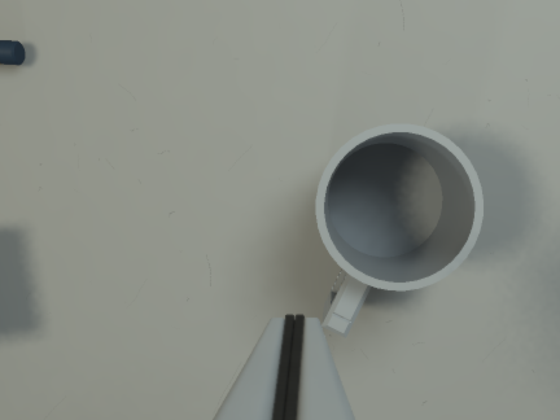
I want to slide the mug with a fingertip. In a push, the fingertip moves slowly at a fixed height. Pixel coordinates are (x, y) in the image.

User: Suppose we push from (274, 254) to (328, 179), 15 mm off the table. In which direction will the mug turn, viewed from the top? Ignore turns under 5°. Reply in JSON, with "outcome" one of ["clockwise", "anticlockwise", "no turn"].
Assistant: {"outcome": "clockwise"}
